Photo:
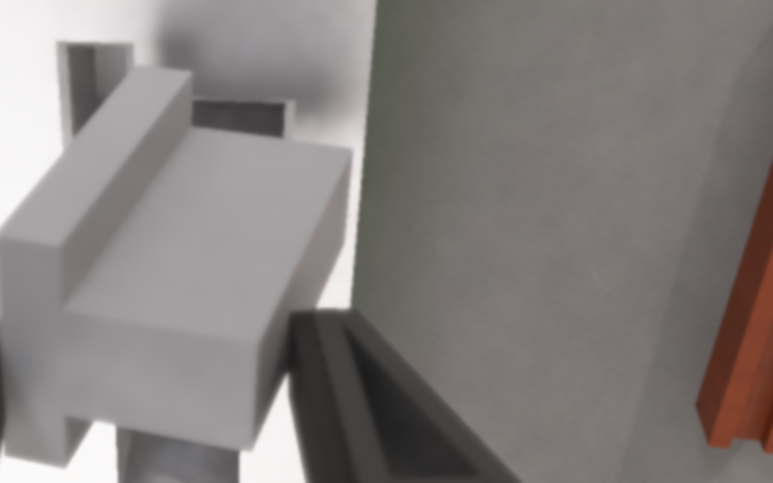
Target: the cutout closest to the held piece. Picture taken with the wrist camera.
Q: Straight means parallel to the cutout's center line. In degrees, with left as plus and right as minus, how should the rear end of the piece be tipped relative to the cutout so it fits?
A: -12°
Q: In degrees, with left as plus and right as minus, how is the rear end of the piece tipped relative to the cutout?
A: +12°
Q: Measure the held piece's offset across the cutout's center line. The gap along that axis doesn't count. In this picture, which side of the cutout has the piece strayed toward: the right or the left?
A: It has strayed toward the right.
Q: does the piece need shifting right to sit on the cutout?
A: no
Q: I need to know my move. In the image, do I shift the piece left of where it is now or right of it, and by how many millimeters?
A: Left of it, 7.1 mm
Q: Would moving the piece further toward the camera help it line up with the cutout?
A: No
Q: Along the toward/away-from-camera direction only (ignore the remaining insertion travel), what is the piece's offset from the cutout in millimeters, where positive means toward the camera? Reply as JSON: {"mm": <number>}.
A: {"mm": 1.7}
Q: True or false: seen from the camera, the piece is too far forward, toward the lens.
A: True
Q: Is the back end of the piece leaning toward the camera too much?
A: Yes
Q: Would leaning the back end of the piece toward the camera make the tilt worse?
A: Yes
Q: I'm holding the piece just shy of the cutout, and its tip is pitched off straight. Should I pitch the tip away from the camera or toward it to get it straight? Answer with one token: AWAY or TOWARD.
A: TOWARD
